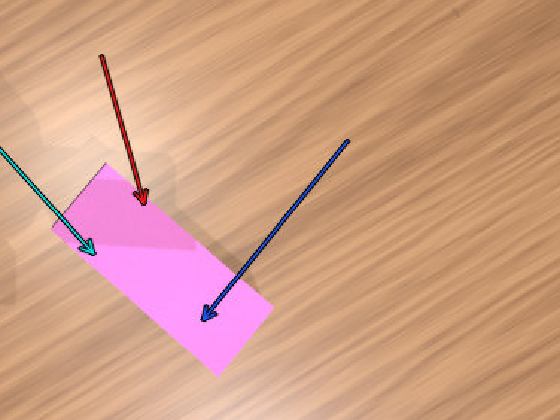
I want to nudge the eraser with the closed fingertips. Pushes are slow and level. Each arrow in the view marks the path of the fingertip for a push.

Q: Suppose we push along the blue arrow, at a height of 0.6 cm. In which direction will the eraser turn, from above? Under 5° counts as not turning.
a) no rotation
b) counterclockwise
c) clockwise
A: c
